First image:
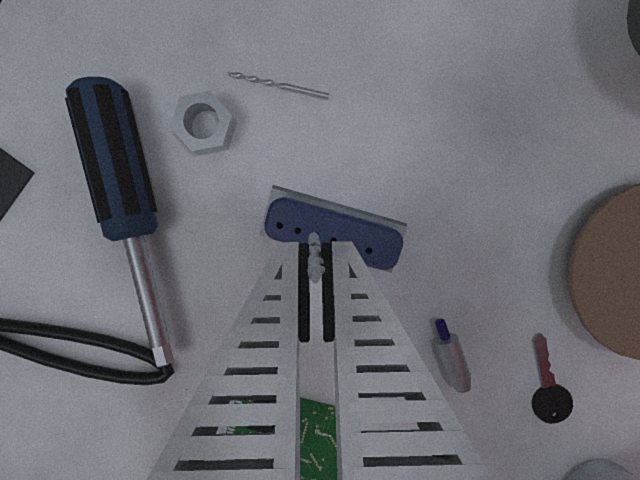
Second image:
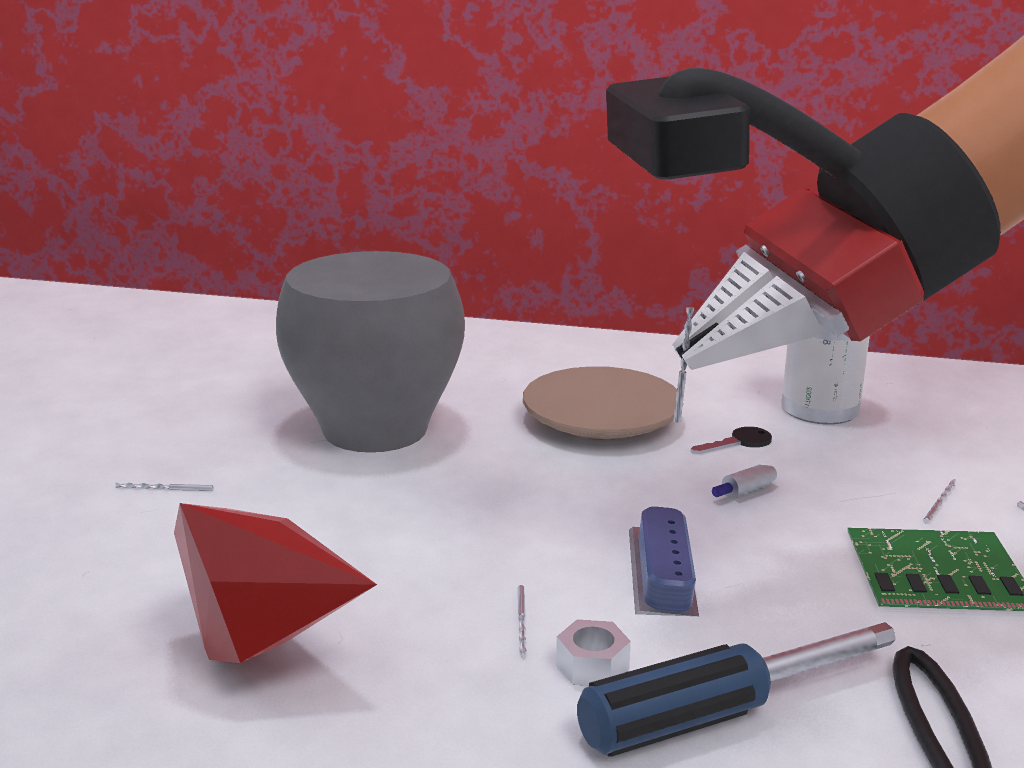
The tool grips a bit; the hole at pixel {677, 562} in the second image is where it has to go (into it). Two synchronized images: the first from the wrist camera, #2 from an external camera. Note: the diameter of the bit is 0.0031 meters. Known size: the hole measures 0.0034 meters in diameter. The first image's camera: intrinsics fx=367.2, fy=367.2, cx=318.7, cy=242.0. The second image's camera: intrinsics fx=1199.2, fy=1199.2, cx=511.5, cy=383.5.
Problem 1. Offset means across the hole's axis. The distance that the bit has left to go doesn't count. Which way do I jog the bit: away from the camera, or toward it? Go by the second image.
toward

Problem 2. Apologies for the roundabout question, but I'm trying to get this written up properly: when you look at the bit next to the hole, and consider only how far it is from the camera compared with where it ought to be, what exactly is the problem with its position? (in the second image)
It's too far from the camera

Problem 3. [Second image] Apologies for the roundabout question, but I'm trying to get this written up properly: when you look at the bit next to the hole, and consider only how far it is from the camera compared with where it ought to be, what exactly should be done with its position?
Move it closer to the camera

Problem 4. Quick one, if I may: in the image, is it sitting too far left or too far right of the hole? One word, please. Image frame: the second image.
left
